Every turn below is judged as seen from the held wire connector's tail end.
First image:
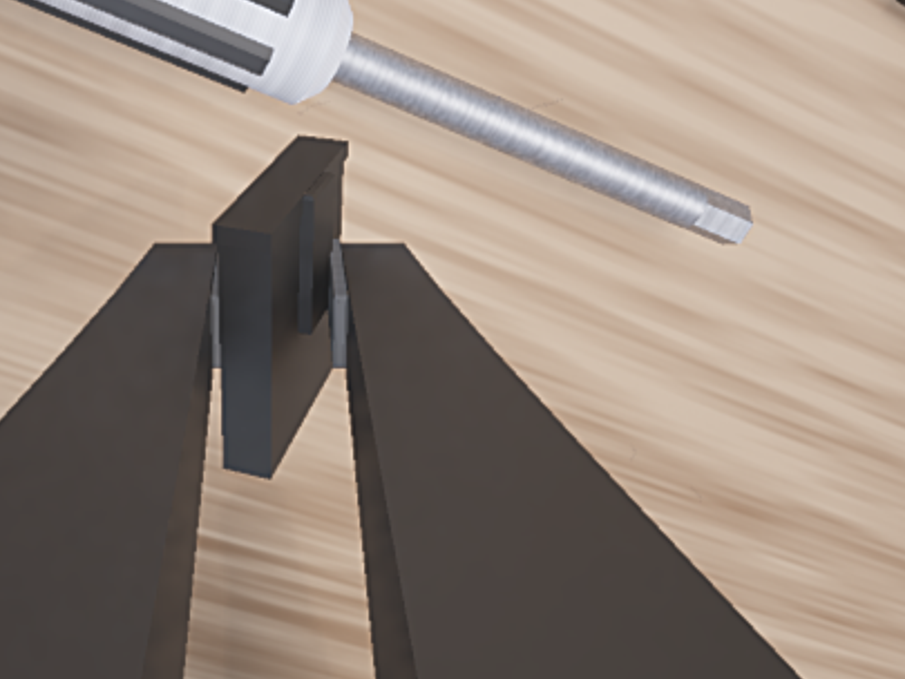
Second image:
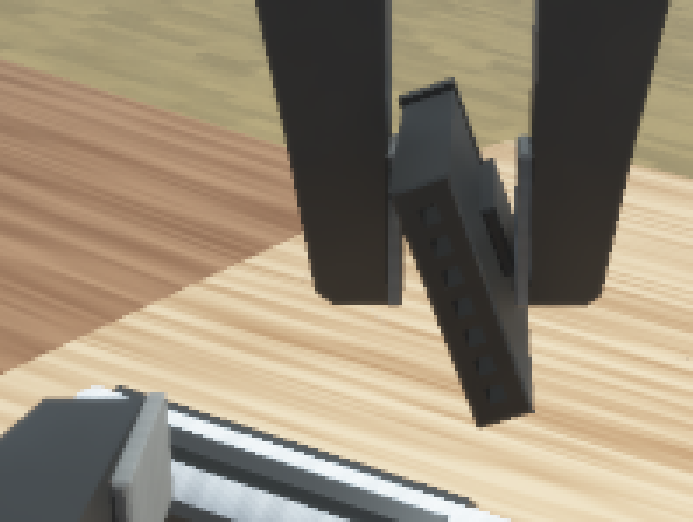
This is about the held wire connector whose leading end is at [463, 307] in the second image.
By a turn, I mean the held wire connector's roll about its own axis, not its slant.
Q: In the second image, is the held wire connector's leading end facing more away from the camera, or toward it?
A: toward

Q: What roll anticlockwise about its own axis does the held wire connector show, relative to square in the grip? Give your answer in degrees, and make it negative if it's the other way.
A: -20

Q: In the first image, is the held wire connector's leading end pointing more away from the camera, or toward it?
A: away
